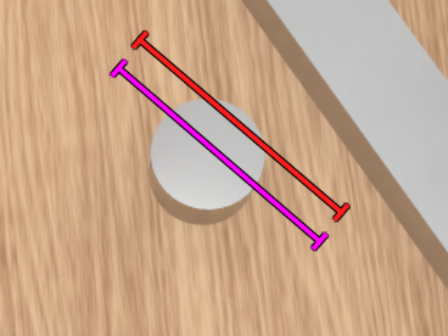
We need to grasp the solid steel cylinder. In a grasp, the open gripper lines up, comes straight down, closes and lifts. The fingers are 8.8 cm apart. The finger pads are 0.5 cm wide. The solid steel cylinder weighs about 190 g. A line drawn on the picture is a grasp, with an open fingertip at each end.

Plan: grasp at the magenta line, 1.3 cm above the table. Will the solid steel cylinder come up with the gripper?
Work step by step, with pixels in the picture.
Open fingertips: (118, 68) and (319, 241)
Way in: clear.
The fingers overlap it by 1.1 cm from their tips.
Width at the pads: 3.5 cm
Once gripped, the pads press on it head-on.
Weight: about 190 g
Center of mass: (204, 163), 0.5 cm horizontally from the middle of where it's gripped
The pads can hold that.
Answer: Yes
